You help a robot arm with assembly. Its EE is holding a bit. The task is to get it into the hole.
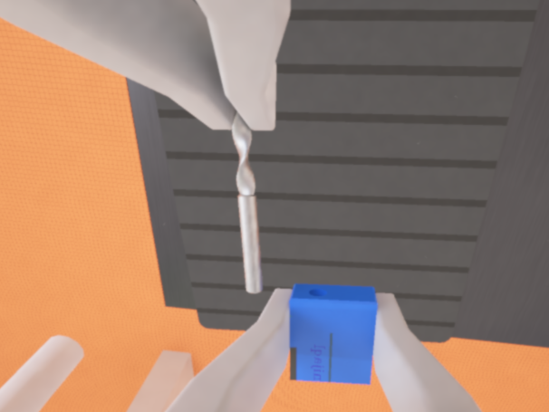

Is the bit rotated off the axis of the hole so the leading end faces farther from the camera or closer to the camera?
Closer

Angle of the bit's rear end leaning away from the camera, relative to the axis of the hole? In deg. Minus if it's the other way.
2

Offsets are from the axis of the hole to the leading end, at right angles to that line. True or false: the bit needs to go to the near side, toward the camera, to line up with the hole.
False

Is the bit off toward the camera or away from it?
toward

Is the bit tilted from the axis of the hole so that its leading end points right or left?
Right

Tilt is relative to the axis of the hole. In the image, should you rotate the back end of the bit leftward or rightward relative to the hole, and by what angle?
Rightward, 2°
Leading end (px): (254, 290)
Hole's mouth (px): (317, 292)
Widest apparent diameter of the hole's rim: 18 px
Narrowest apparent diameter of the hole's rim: 7 px
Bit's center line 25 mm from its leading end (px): (249, 221)
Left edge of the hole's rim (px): (309, 292)
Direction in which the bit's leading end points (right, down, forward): [0.02, 0.93, 0.37]
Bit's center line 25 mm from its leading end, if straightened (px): (251, 222)
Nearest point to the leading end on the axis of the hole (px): (318, 283)
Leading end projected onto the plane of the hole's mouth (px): (255, 300)
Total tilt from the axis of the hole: 3 degrees
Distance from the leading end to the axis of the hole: 24.0 mm
